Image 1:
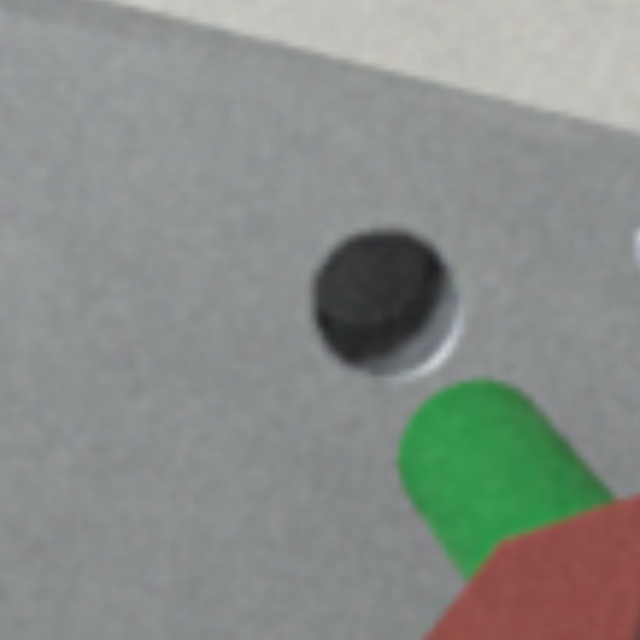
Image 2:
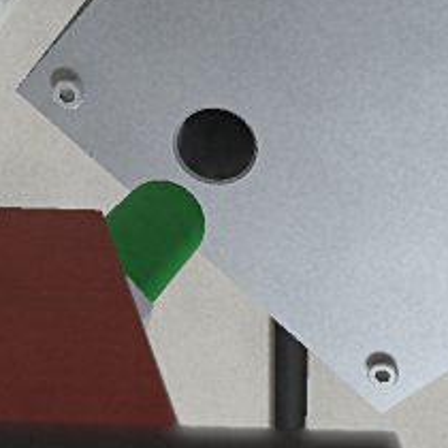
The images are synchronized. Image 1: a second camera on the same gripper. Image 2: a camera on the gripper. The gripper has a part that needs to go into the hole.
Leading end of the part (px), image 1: (474, 455)
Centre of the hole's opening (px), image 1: (386, 305)
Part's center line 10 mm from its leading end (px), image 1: (524, 519)
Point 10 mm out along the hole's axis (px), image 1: (402, 334)
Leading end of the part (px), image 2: (162, 222)
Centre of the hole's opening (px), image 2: (214, 146)
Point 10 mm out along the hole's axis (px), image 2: (198, 182)
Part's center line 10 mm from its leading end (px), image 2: (134, 252)
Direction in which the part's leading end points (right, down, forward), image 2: [0.37, -0.41, 0.84]
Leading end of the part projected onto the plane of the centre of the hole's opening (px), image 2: (213, 115)
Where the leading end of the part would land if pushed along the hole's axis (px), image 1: (419, 358)
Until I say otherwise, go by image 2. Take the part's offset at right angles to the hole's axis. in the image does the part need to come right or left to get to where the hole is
right
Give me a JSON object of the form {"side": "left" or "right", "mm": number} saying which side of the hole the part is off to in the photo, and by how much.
{"side": "left", "mm": 2}
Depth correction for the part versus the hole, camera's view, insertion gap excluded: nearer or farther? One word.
farther
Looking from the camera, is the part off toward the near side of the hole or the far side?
Near side
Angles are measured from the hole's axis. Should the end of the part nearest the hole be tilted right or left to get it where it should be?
left
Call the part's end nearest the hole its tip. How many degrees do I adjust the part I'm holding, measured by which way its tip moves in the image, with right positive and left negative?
-8°
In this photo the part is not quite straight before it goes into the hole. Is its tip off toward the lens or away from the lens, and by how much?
Away from the lens, 9°
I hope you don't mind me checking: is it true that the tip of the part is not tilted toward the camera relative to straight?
Yes
